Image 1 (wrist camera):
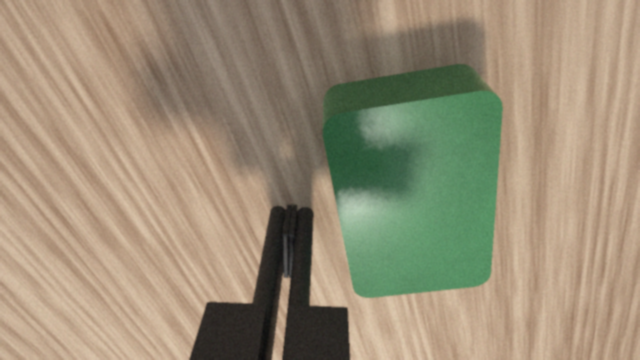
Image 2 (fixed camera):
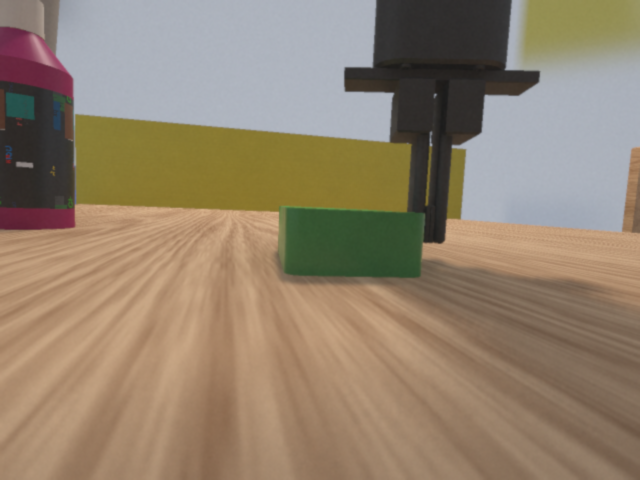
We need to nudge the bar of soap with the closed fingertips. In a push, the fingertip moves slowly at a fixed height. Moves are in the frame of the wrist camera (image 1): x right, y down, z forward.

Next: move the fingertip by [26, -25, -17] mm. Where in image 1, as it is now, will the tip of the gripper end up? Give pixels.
[359, 163]

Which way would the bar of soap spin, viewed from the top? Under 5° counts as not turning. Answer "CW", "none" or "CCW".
CW
